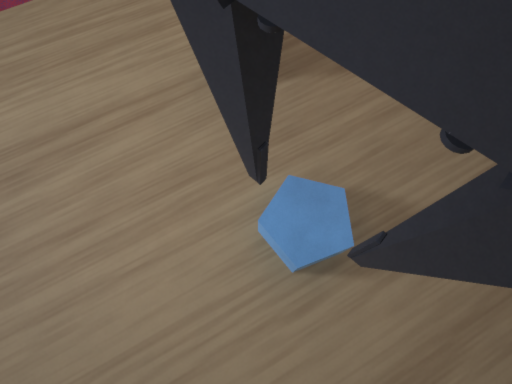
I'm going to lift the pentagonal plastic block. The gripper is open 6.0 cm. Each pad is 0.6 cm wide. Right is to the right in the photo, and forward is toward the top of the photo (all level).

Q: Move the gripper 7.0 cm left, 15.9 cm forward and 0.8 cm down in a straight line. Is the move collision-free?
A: Yes
